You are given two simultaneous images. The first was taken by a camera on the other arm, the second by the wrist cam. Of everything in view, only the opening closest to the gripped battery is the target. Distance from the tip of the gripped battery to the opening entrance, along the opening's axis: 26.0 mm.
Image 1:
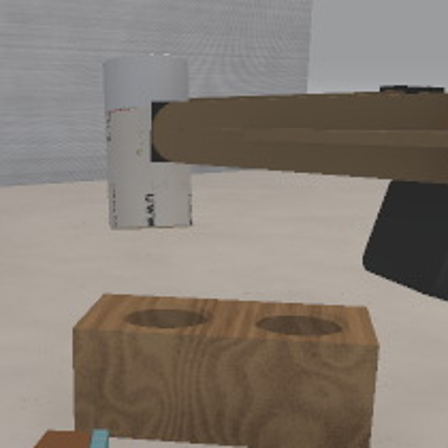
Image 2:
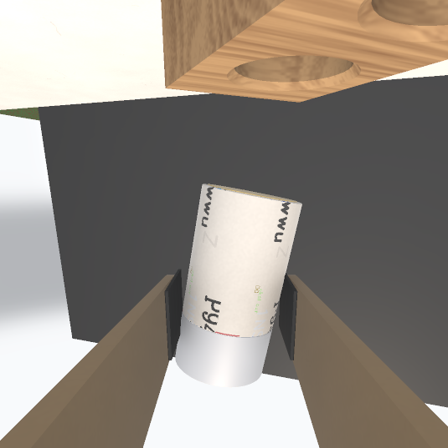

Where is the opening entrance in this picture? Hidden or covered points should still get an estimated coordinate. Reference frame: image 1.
(165, 314)
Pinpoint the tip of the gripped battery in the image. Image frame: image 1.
(151, 228)
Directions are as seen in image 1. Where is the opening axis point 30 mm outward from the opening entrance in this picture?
(166, 219)
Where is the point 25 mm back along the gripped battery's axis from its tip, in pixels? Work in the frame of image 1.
(148, 146)
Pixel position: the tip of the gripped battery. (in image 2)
(252, 192)
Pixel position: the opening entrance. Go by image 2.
(292, 76)
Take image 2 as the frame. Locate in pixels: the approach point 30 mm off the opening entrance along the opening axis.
(286, 209)
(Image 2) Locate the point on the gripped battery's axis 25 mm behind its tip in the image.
(234, 284)
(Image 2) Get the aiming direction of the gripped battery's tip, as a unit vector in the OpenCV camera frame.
[0.18, -0.94, -0.29]
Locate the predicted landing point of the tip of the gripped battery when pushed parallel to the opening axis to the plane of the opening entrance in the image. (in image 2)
(254, 78)
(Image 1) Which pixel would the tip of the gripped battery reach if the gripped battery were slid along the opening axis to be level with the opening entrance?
(150, 308)
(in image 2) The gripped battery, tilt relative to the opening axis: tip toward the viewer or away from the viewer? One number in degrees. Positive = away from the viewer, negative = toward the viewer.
+2
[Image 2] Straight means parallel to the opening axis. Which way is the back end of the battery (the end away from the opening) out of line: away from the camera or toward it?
Toward it
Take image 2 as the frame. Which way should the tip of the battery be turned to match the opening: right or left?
Left
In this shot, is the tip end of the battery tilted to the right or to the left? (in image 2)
It's tilted to the right.
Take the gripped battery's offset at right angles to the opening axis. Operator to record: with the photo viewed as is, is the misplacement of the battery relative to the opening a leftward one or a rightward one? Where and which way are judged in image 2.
Leftward
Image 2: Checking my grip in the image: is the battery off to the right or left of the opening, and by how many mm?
Left, 8.7 mm
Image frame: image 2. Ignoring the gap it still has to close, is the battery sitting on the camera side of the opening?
No
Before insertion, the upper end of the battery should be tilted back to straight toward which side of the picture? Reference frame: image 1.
Right
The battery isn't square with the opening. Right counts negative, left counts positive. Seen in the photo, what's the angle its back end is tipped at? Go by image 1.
3°
